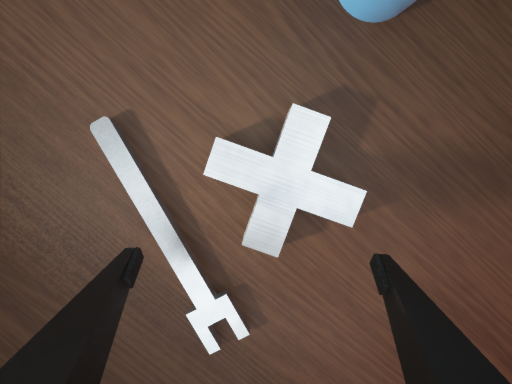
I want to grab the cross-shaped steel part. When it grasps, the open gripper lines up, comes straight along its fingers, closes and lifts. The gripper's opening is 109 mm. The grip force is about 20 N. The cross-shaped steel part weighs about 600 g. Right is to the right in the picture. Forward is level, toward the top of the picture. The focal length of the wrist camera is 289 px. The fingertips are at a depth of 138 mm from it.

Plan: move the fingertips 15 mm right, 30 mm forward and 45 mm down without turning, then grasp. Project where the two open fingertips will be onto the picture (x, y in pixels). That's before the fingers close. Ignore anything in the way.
(193, 181) and (369, 186)

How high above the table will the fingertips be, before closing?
12 mm

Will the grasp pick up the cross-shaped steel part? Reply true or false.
true

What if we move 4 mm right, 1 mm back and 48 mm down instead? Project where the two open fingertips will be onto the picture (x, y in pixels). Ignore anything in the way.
(179, 228) and (348, 233)

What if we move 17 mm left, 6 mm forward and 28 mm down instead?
(132, 226) and (323, 231)

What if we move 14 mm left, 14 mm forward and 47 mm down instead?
(149, 206) and (321, 211)

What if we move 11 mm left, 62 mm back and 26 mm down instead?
(146, 338) and (330, 343)

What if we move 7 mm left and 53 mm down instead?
(163, 226) and (328, 230)

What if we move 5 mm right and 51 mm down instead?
(182, 226) and (349, 231)

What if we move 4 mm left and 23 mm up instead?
(108, 270) and (382, 277)

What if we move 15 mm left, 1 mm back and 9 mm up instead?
(101, 260) and (344, 267)
